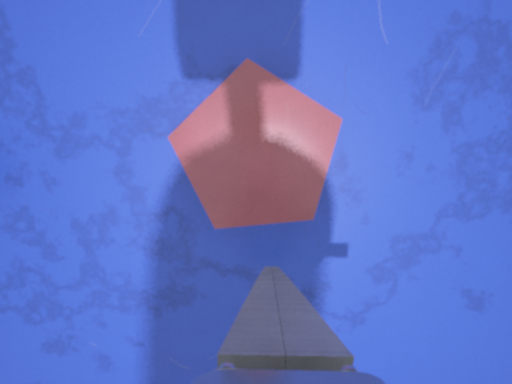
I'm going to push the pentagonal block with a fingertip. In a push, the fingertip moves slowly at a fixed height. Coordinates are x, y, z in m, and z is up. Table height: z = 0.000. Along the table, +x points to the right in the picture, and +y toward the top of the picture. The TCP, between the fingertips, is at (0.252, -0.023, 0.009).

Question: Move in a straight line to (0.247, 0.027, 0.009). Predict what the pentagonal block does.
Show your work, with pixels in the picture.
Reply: The push goes from (271, 272) to (263, 189).
In the picture, it goes mostly up.
The center of mass is at (257, 155).
The push's line passes through the center of mass.
Pushing up, through the center of mass, slides it with almost no turn.
Answer: It slides along with almost no turn.

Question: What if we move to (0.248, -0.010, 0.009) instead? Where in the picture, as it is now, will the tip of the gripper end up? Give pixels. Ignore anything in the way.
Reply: (264, 252)

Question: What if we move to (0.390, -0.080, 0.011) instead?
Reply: (490, 355)
